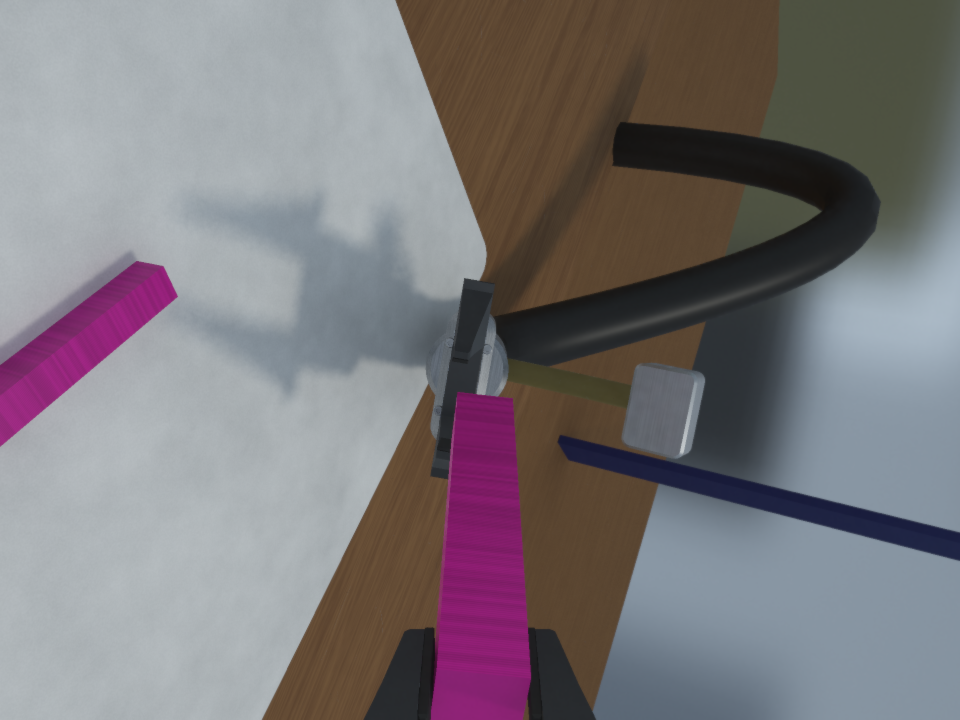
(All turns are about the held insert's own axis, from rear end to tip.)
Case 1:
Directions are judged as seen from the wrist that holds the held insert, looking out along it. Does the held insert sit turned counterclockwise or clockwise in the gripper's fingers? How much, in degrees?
Clockwise, 7°

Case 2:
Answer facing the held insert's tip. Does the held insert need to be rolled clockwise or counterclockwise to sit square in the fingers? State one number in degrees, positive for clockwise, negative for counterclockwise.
+7

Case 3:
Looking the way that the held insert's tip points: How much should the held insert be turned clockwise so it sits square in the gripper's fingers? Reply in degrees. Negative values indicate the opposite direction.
-7

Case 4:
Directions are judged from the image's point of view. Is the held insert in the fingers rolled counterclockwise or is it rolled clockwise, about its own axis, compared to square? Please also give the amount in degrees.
Clockwise, 7°
